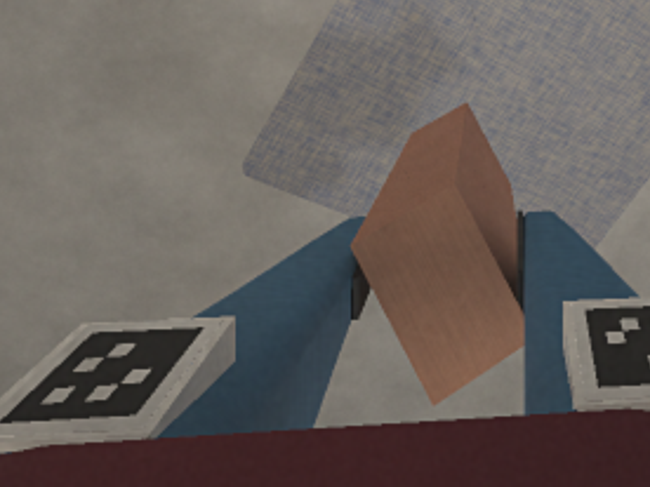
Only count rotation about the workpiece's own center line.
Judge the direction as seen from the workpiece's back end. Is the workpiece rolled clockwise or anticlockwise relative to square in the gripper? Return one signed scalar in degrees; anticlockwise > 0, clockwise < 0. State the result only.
29
